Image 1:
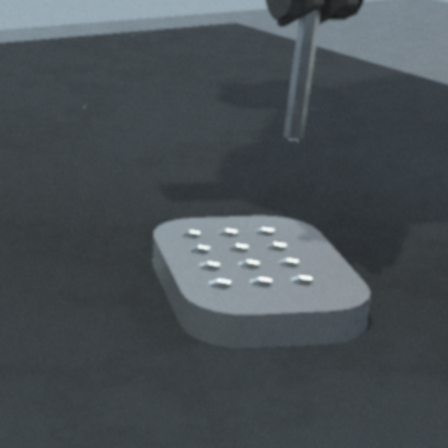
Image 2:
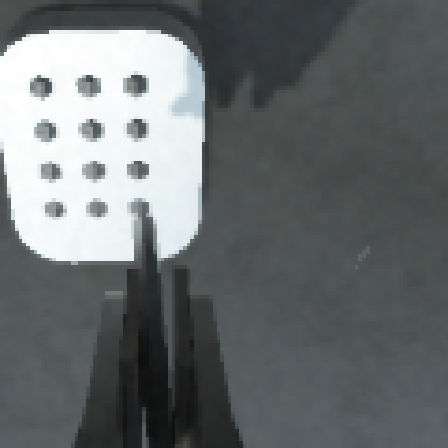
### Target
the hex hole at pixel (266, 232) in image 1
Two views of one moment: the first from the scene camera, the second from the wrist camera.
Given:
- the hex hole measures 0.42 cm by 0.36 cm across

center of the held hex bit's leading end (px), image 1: (293, 138)
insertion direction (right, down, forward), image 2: [0.03, -0.79, 0.61]
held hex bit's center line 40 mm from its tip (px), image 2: (160, 430)
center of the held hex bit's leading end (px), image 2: (144, 221)
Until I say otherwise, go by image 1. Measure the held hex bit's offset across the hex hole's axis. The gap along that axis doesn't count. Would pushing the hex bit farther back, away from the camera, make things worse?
No
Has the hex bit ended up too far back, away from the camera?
No
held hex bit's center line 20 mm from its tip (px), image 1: (307, 33)
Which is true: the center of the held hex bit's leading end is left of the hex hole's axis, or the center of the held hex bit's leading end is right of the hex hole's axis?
right
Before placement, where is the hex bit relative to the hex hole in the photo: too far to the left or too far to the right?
It's too far to the right.
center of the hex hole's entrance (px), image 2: (136, 85)
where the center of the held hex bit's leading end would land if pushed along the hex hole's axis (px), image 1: (284, 247)
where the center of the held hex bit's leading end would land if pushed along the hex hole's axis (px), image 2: (145, 132)
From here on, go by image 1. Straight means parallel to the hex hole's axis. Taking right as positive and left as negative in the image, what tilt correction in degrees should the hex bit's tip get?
3°
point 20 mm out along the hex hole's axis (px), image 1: (272, 137)
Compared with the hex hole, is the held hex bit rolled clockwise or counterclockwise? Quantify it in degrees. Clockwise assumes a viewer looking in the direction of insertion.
Hard to tell from this view: somewhere between 7° clockwise and 29° counterclockwise. I'd look again from closer, or from another side.
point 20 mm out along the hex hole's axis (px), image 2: (134, 163)
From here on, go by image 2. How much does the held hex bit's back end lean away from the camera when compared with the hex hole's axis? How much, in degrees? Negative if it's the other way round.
0
